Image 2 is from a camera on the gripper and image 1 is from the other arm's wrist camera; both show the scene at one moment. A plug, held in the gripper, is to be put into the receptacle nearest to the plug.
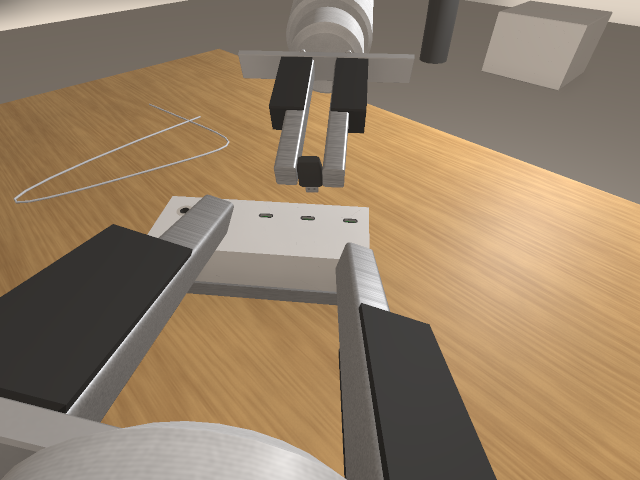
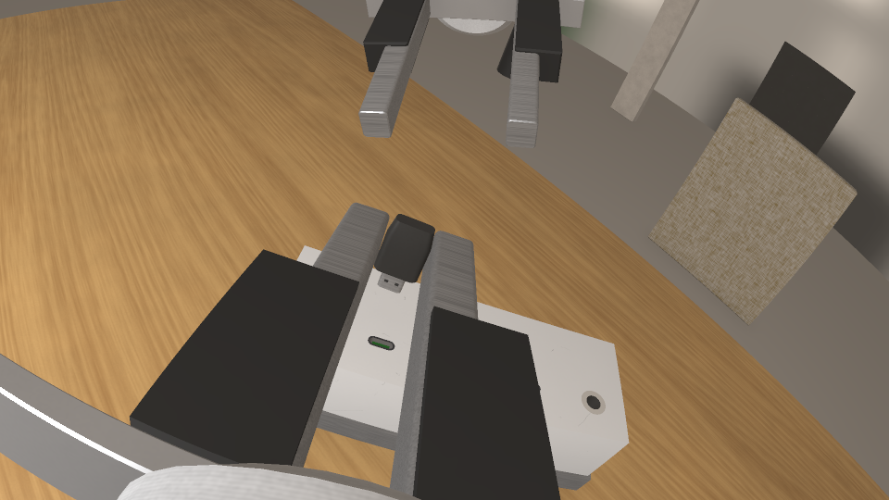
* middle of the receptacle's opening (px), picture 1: (307, 218)
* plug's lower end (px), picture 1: (312, 191)
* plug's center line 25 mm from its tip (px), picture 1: (308, 160)
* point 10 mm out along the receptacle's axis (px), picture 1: (307, 206)
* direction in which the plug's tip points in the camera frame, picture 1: [0.08, 0.60, 0.80]
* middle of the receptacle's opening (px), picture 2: (381, 343)
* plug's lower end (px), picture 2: (388, 288)
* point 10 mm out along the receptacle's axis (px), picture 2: (387, 326)
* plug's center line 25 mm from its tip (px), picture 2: (414, 226)
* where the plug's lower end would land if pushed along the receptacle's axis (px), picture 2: (373, 333)
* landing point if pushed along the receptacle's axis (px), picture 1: (312, 221)

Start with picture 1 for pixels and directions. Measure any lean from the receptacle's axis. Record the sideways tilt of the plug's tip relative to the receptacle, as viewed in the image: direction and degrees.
Right, 4°

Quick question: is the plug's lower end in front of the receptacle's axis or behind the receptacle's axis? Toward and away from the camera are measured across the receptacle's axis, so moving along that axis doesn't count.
in front

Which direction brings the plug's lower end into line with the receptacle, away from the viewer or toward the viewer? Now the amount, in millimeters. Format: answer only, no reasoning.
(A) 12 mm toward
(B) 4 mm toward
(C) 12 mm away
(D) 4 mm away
D

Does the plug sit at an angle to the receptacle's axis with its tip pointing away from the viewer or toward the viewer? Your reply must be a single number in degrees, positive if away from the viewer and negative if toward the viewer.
9

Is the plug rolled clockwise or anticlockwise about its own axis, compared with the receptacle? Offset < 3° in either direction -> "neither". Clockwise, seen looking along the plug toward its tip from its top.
neither

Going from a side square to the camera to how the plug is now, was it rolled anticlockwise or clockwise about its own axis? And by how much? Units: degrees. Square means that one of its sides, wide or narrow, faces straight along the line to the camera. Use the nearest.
Can't tell exactly from this view: somewhere between 15° clockwise and 16° anticlockwise. I'd look again from closer, or from another side.

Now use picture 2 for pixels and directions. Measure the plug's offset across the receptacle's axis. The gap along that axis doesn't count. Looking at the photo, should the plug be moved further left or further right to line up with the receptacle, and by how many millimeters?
Further right, 4 mm

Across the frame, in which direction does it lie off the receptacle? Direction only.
left
